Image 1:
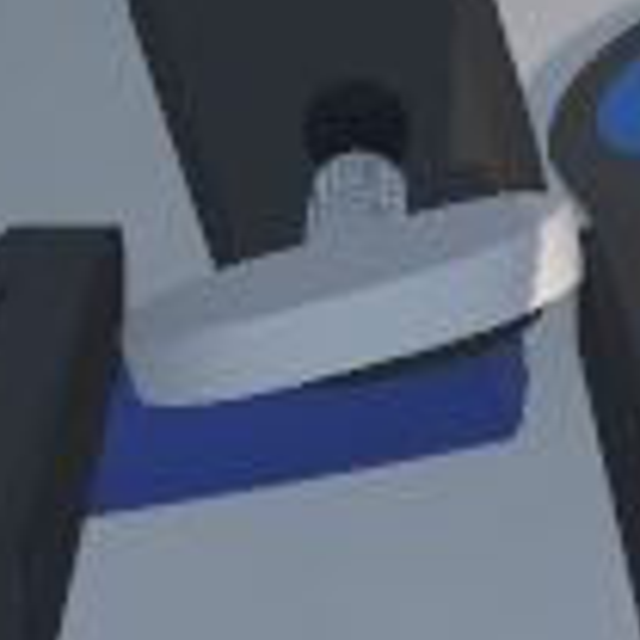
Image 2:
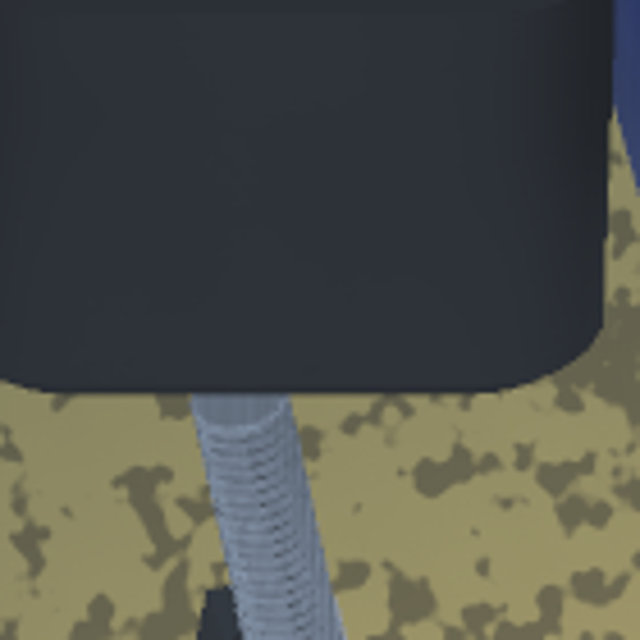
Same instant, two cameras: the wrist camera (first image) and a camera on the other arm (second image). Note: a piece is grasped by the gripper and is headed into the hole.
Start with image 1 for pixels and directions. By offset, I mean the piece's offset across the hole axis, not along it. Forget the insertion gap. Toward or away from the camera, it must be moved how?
Toward the camera

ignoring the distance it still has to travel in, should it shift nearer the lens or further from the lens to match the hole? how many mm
nearer the lens, 1.9 mm

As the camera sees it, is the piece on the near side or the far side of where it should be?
the far side

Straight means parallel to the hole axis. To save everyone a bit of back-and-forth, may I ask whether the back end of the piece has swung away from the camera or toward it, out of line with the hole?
Toward
